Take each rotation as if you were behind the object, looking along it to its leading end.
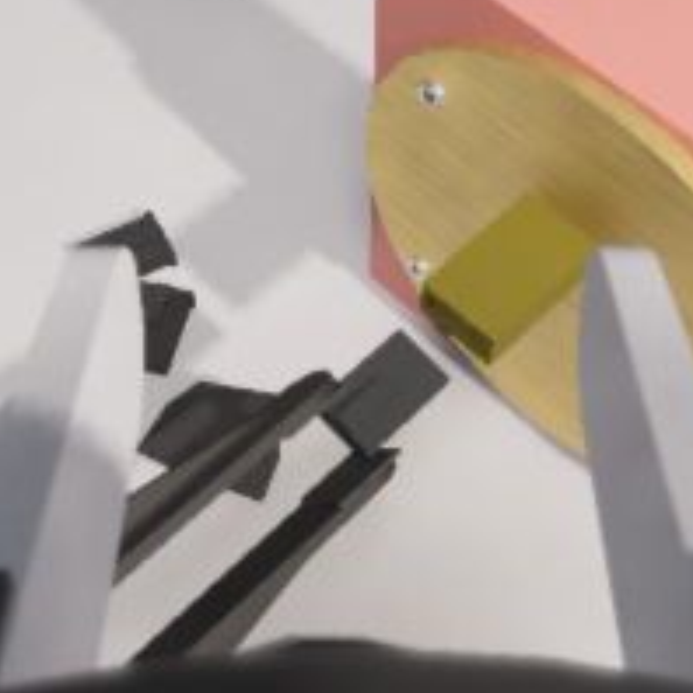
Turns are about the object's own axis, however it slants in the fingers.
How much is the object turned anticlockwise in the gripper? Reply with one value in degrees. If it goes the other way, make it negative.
24.5
